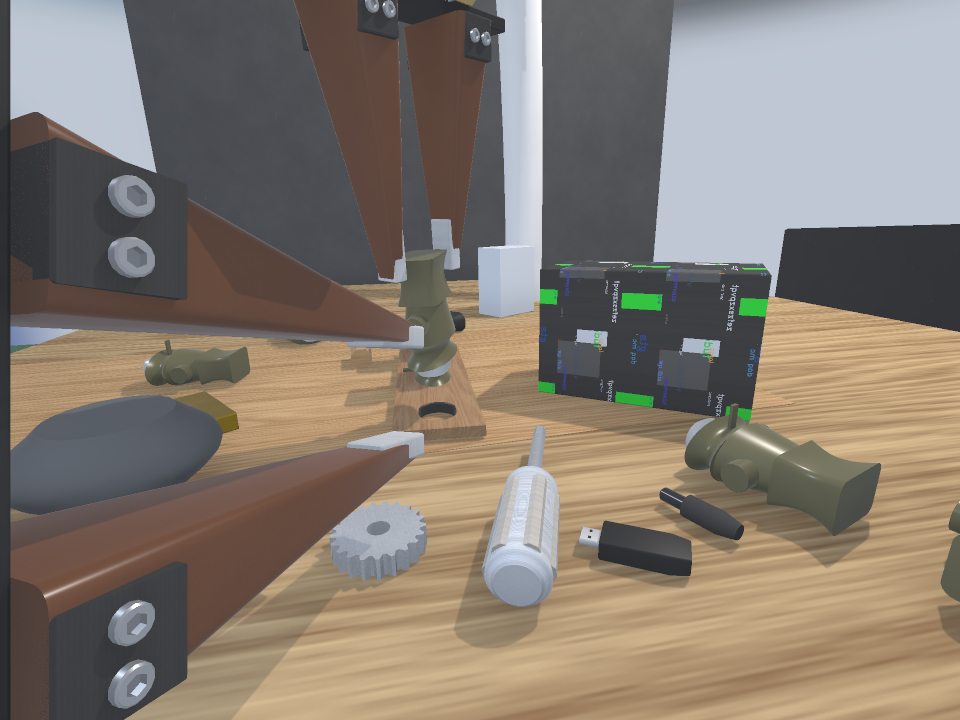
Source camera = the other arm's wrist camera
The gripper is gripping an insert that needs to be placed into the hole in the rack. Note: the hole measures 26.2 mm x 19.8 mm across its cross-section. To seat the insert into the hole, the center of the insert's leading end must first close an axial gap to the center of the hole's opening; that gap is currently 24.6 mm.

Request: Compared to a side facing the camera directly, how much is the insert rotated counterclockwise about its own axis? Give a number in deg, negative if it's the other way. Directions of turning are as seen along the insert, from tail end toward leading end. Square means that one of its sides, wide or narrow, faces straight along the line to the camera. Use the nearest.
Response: -20
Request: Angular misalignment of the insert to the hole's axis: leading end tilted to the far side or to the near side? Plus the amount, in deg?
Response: 6 degrees to the far side
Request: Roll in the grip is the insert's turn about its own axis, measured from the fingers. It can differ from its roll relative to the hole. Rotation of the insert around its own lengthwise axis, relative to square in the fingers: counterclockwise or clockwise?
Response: counterclockwise
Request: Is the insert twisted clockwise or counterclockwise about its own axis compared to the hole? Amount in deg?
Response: 21 degrees clockwise
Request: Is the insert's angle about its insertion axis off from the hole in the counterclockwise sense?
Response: No.
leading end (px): [434, 369]
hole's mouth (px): [437, 410]
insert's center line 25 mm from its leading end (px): [429, 325]
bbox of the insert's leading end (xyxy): [418, 361, 450, 377]
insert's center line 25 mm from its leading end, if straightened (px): [432, 324]
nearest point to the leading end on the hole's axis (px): [435, 368]
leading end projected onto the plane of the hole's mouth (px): [436, 410]
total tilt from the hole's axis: 7 degrees
